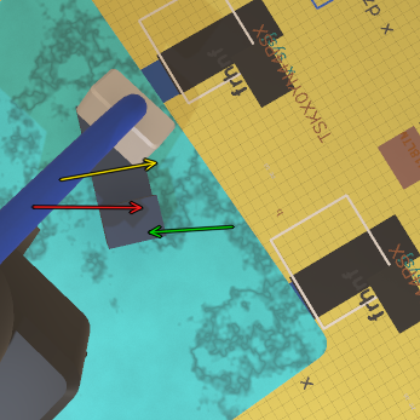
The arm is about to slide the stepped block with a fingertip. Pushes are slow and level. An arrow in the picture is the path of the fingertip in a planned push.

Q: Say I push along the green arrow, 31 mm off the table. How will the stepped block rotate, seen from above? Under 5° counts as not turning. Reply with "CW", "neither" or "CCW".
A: CW
